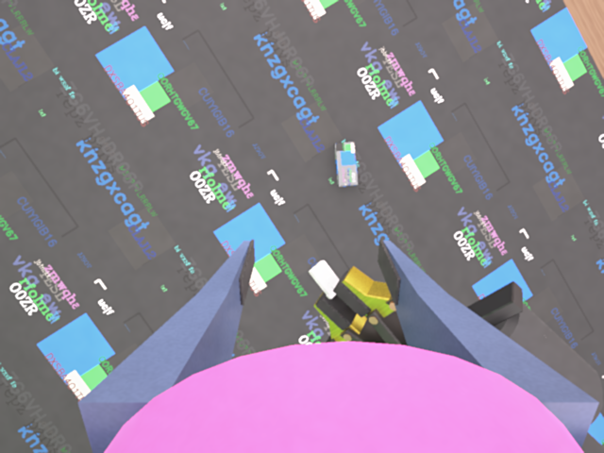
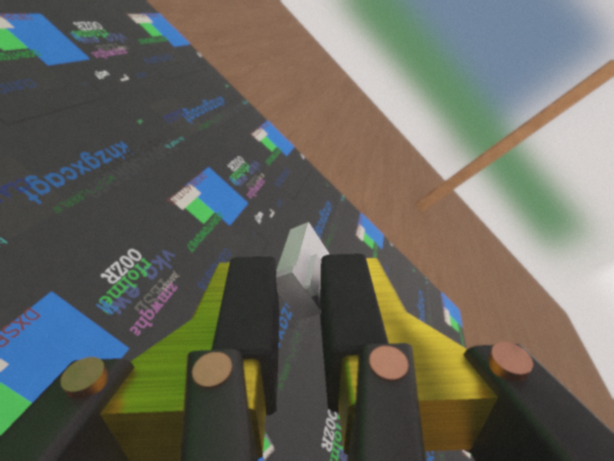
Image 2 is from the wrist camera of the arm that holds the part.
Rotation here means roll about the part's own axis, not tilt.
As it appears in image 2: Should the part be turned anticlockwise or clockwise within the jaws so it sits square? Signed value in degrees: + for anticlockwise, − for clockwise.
-30.2

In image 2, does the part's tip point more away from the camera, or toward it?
away
